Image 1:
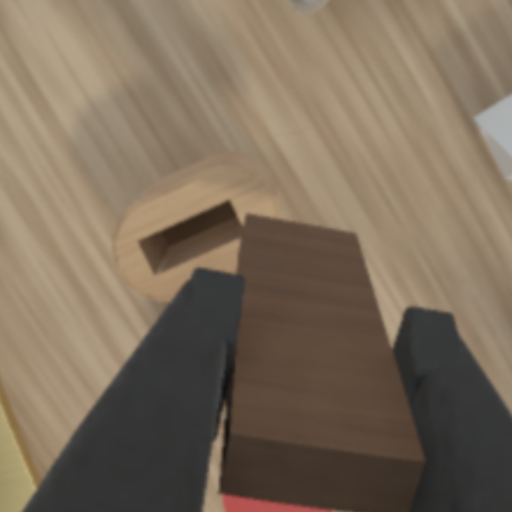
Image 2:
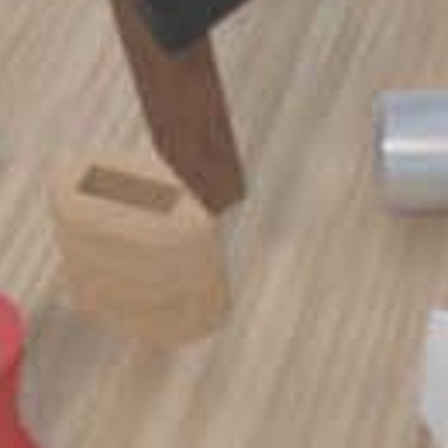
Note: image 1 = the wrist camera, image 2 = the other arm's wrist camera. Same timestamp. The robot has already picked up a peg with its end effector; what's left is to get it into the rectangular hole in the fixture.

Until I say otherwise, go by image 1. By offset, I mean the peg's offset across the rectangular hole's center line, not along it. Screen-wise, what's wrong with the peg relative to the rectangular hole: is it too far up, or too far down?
It's too far up on the screen.

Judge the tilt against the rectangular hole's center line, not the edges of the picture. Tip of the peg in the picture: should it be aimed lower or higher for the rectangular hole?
lower

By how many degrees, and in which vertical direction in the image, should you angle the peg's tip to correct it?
8° down

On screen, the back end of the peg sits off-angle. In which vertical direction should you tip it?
Up

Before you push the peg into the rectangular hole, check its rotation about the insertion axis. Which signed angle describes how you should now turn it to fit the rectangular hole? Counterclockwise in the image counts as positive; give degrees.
+35°

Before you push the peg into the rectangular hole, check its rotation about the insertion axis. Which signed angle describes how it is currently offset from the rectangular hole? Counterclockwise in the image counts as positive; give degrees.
-35°

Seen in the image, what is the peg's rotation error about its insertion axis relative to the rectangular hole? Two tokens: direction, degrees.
clockwise 35

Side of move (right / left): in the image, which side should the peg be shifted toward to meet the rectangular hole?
Left
